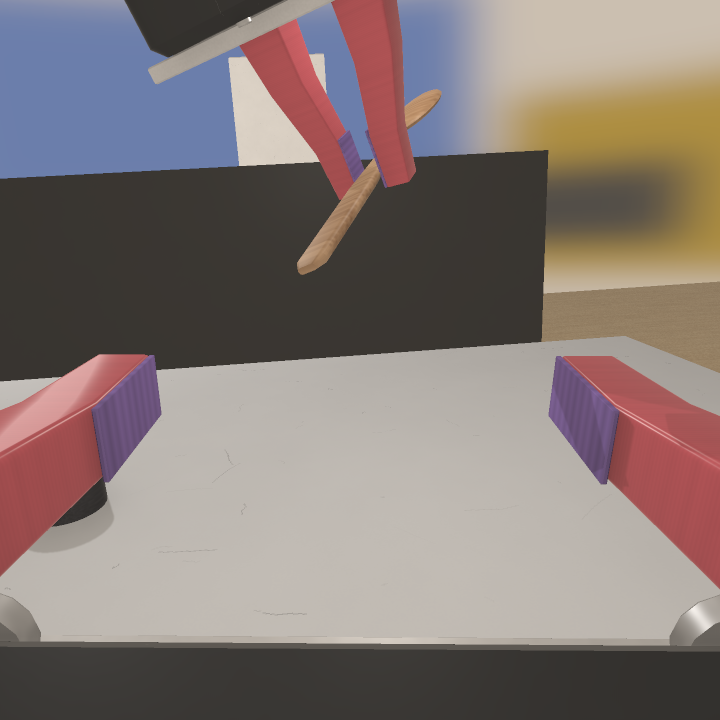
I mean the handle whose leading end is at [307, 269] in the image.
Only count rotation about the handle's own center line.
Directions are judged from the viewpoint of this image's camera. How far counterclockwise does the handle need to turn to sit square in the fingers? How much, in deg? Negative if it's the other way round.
-10
